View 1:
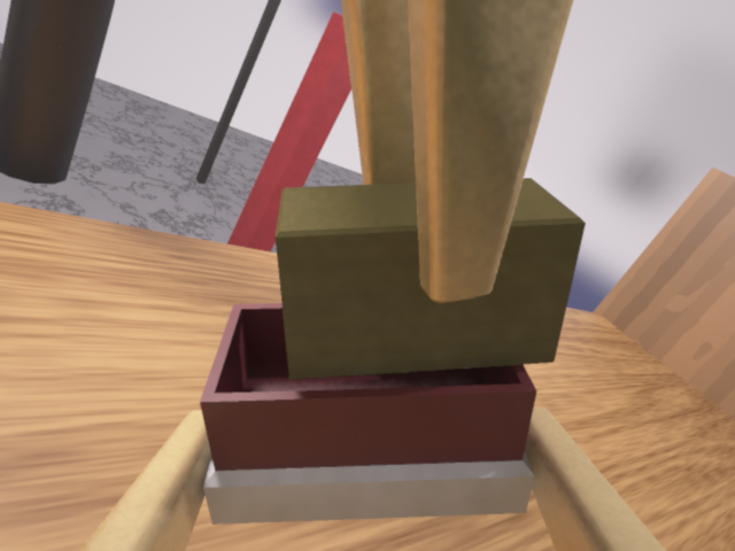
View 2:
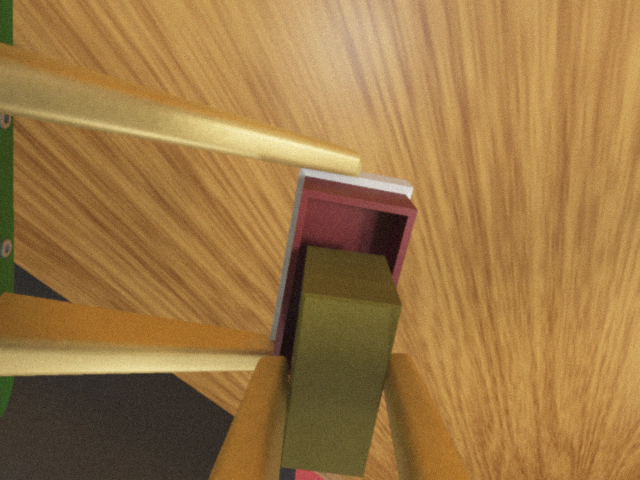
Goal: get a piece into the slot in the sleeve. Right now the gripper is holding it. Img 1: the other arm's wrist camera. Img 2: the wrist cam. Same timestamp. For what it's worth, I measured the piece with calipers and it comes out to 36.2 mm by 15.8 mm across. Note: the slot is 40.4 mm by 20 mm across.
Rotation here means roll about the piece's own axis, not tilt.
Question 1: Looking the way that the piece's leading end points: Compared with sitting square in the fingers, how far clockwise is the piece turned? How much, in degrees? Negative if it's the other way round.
+10
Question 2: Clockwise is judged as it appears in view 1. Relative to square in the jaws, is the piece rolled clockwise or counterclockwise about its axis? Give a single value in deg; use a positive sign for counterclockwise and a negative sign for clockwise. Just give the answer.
-10
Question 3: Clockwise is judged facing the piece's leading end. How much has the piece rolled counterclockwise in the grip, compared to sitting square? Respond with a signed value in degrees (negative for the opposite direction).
+10
